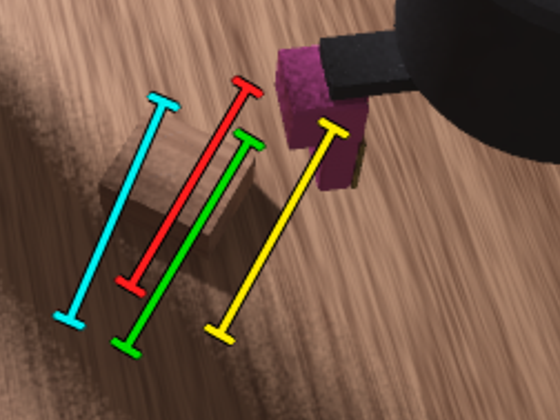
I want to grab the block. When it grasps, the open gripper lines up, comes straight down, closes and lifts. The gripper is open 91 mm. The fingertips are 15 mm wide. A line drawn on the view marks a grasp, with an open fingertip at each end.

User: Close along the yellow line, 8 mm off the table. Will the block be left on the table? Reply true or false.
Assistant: true
